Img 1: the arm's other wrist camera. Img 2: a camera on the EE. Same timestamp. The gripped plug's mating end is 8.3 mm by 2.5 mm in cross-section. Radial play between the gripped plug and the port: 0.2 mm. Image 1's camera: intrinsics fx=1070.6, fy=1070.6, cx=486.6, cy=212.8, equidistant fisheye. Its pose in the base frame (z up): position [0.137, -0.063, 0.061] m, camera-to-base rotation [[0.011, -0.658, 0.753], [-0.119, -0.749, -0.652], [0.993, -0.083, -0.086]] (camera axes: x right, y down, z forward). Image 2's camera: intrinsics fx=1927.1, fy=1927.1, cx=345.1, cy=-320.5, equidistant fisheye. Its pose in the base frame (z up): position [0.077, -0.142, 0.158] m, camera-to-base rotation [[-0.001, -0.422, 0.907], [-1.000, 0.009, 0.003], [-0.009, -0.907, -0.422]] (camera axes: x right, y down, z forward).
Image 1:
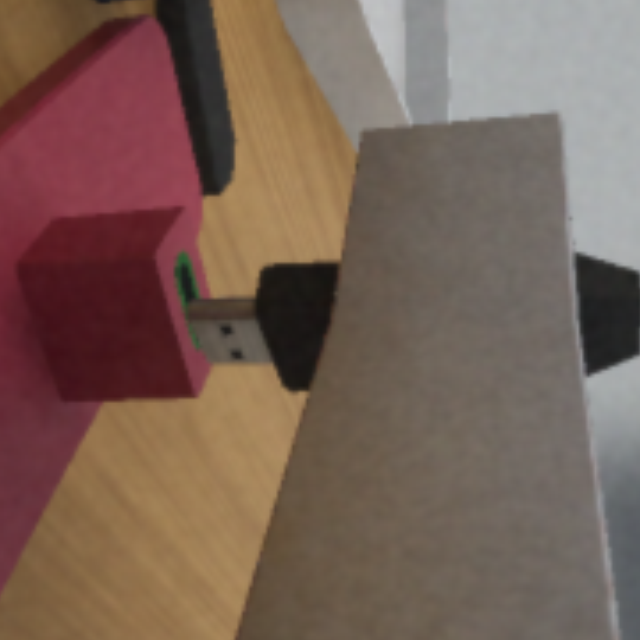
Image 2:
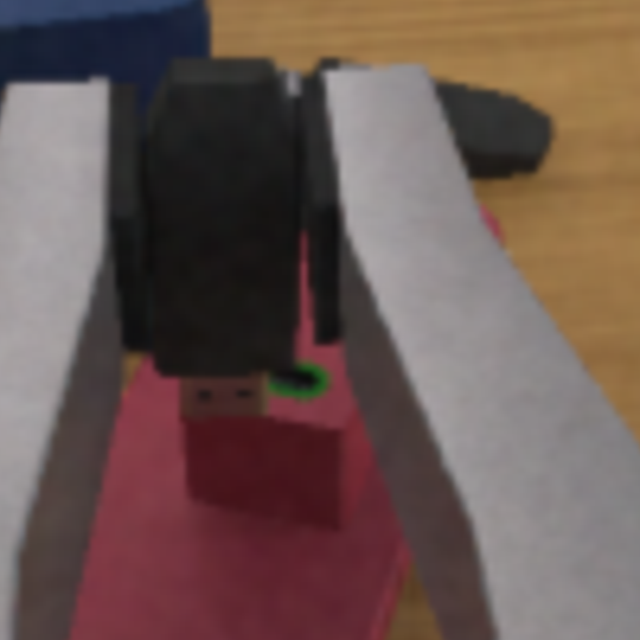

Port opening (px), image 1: (191,301)
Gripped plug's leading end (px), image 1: (199,332)
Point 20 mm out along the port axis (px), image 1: (385,288)
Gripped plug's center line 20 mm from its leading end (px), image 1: (416,325)
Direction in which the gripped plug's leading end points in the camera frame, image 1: [-1.00, 0.05, 0.06]
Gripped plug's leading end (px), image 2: (225,409)
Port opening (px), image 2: (275,375)
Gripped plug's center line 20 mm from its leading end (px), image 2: (223,251)
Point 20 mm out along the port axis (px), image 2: (269,222)
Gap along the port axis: 4 mm
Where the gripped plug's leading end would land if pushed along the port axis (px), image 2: (227,438)
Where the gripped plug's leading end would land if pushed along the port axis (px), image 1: (158,335)
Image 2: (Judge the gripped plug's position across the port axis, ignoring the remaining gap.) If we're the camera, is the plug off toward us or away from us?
toward us
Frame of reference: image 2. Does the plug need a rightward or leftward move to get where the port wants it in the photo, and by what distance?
Rightward, 5 mm
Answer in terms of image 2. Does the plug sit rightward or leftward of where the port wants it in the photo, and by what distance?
Leftward, 5 mm
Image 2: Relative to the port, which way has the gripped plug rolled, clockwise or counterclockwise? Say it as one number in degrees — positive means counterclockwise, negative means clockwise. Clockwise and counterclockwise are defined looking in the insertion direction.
20.0
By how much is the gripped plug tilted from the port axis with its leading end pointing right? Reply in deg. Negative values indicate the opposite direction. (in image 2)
-2.4
